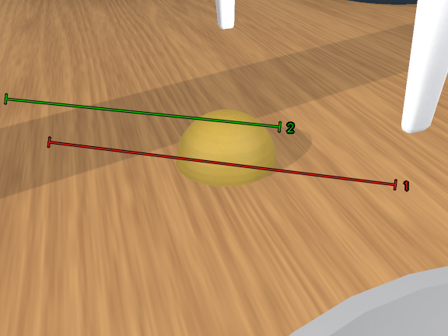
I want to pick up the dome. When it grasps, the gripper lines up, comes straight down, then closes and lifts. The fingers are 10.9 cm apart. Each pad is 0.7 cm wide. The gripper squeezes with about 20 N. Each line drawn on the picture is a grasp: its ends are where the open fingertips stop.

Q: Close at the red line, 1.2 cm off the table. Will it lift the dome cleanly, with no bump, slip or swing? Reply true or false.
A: false
